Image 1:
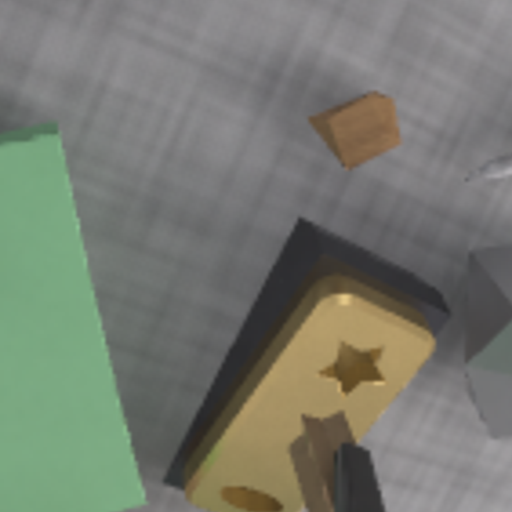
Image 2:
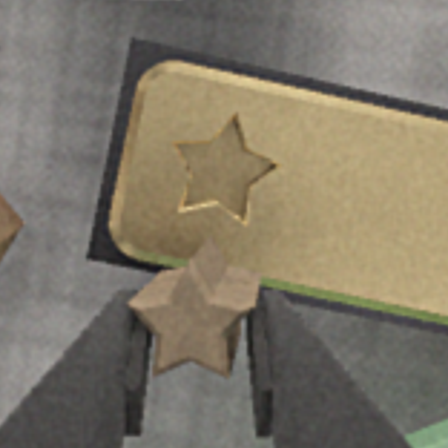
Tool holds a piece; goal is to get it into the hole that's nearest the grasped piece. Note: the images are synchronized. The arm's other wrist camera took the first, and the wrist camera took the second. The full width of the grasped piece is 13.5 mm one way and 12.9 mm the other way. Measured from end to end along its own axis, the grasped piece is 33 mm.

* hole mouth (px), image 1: (354,369)
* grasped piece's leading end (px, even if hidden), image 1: (320,433)
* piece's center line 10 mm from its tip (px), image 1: (331,463)
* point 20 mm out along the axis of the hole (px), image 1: (371,426)
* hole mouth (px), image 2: (223,171)
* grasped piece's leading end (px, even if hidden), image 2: (211,288)
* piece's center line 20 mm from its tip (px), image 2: (199,309)
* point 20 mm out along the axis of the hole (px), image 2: (232,176)
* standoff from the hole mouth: 29 mm
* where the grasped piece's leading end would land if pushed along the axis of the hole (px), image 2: (202,262)
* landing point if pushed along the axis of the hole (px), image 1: (300,345)
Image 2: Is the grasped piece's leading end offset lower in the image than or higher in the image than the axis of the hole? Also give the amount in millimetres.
15 mm lower
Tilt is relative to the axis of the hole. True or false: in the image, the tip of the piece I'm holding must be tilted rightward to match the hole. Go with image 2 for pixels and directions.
False
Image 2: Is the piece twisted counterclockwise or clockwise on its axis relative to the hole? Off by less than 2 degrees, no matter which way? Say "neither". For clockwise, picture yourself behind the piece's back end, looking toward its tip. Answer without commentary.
counterclockwise
